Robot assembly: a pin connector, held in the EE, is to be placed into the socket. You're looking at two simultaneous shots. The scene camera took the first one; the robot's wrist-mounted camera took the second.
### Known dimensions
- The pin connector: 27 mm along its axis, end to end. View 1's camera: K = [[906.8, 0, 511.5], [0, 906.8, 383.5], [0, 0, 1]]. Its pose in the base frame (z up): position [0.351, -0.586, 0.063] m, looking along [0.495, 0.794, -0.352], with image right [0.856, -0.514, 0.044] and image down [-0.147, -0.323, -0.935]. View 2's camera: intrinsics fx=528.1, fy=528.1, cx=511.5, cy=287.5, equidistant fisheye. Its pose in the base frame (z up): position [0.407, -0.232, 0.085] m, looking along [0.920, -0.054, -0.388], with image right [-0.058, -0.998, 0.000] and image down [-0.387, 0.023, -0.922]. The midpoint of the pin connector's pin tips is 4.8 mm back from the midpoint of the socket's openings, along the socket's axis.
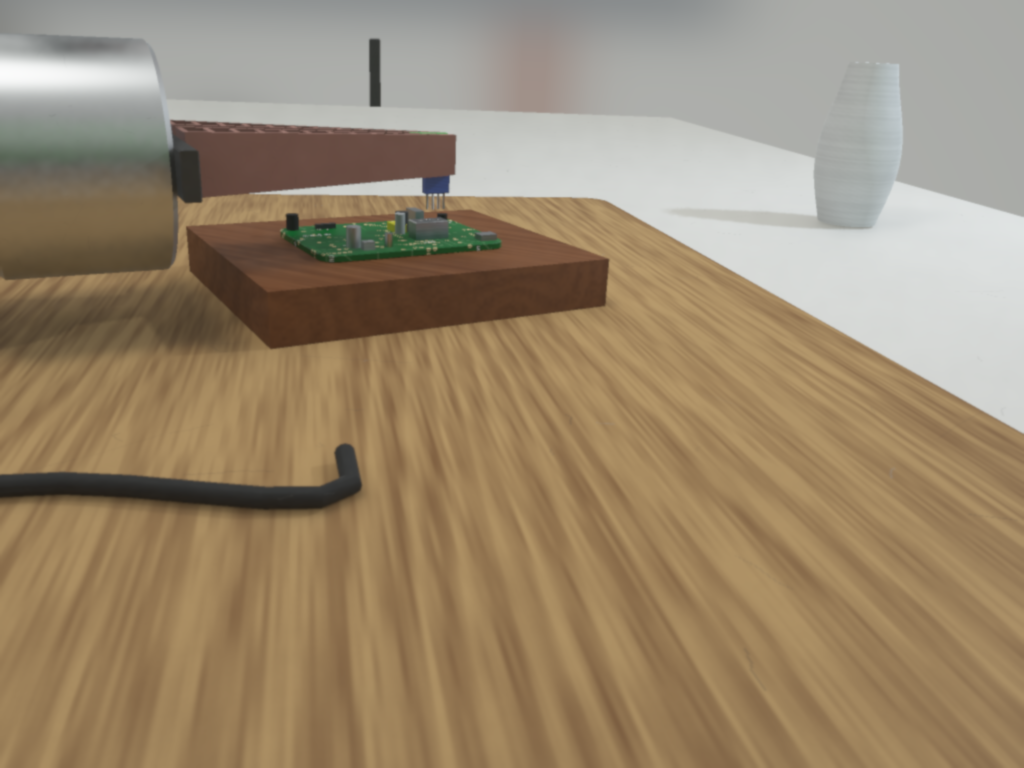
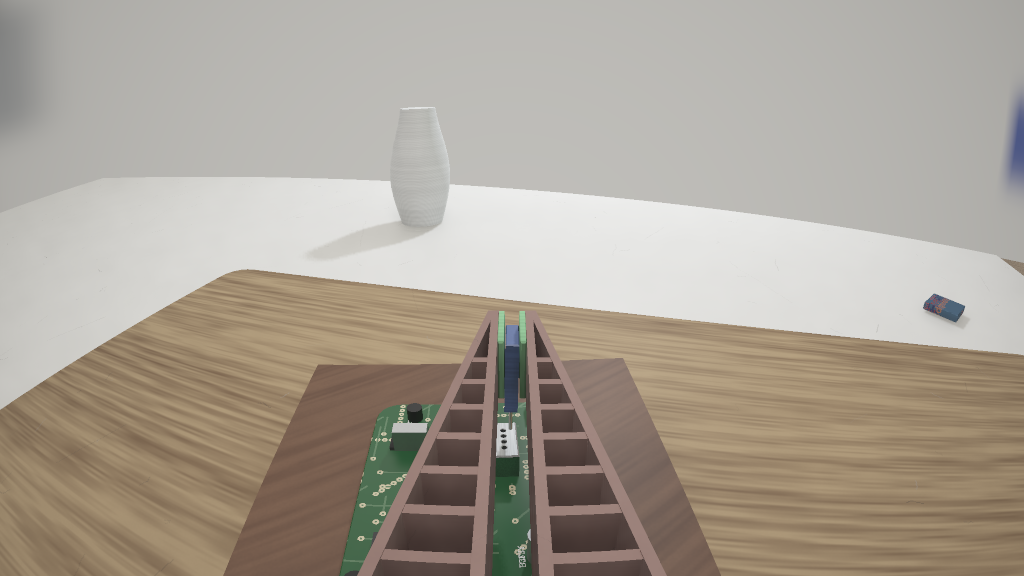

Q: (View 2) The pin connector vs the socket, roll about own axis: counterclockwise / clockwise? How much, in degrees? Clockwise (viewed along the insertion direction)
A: clockwise, 3 degrees
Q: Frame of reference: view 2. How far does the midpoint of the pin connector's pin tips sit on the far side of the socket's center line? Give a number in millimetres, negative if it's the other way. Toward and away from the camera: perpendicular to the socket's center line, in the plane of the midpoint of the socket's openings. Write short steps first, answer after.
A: View 2: lower end at [510, 420], socket at [503, 438]
View 1: lower end at [435, 209], socket at [428, 219]
Let g be the gap along the axis, d the offset away from view 2's camera, and s the offset to the right in view 2
s ≈ 1.9 mm
In view 2 it looks 5.1 mm out along the axis: 0.78 g + 0.63 d - 0.01 s = 5.1
In view 1 it looks 2.8 mm across the axis (right is positive): 0.92 d + 0.4 s = 2.8
Solving: g = 4.8 mm, d = 2.2 mm
Answer: +2.2
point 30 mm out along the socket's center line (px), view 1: [429, 147]
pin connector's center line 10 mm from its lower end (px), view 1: [435, 185]
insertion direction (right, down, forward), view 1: [-0.04, 0.93, 0.35]
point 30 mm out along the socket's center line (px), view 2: [502, 345]
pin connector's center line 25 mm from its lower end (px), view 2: [512, 342]
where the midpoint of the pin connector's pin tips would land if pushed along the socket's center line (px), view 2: [510, 433]
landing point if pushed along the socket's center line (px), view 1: [435, 220]
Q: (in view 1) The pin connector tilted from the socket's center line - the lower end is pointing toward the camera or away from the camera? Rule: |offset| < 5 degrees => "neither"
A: neither
